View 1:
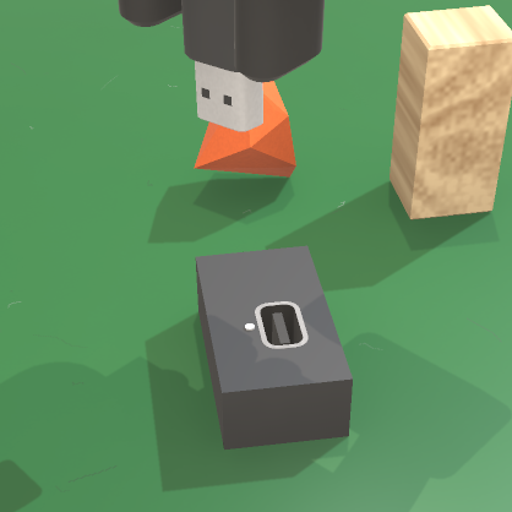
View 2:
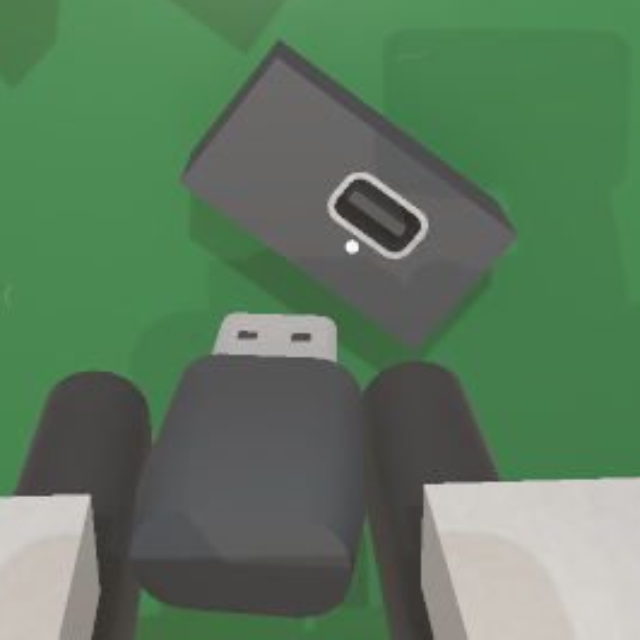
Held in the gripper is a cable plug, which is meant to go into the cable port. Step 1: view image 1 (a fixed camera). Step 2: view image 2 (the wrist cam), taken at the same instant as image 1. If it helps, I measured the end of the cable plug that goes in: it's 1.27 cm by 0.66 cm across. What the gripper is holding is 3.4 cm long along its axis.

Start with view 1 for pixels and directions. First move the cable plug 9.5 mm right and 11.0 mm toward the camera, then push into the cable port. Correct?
No. Tilt the cable plug's rear end 5° toward the camera, pivoting on its tip. Turn it 38° clockwise, as seen from its rear end. Then make that move, and guide it straight in.
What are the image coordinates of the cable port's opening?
(281,324)
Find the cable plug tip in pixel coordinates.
(230,119)
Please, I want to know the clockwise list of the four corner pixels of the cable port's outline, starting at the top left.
(258,307), (293,303), (304,343), (268,346)
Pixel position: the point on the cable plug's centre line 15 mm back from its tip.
(227,37)
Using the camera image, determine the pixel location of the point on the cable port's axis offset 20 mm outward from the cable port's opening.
(282,239)
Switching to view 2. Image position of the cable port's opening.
(377,215)
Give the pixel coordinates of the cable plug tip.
(279,340)
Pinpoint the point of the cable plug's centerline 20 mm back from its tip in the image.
(259,450)
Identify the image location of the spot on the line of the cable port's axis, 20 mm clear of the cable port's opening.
(391,274)
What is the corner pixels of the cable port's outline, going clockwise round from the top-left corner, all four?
(358,173), (426,223), (397,257), (328,208)
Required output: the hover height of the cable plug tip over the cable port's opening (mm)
39.1 mm
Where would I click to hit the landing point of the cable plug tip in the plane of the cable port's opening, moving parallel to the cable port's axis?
(284,207)
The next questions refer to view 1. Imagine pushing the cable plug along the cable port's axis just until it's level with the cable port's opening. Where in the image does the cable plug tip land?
(234,293)
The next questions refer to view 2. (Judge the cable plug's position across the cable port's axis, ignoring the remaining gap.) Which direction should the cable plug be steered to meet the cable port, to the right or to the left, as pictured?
It should be steered to the right.
